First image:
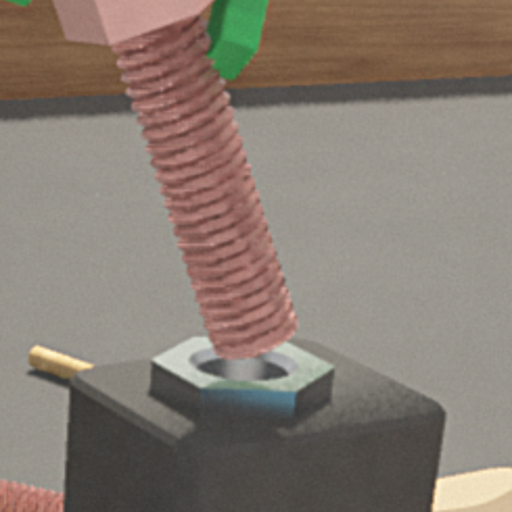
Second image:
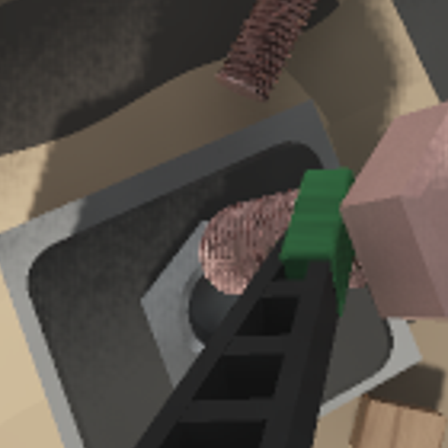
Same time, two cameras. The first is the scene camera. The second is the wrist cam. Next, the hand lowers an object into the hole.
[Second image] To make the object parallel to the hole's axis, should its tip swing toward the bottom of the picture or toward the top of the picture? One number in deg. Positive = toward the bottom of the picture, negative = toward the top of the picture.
-3.3

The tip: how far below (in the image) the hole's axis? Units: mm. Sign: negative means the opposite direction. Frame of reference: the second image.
-12.2

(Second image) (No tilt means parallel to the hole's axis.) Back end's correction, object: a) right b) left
b
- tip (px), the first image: (255, 338)
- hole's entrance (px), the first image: (243, 363)
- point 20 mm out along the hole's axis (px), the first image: (251, 277)
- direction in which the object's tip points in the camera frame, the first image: [0.36, 0.80, 0.47]
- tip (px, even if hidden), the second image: (240, 249)
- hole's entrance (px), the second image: (235, 305)
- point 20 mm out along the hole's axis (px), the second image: (238, 310)
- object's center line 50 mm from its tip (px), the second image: (354, 231)
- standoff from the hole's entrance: 9.7 mm
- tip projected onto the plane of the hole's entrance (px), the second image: (239, 249)
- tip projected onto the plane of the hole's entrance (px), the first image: (251, 381)

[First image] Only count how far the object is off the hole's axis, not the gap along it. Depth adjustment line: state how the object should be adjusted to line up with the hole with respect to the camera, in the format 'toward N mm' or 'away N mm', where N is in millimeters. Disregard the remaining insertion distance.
away 12.0 mm

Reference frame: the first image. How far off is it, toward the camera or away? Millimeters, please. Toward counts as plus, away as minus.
+12.0 mm
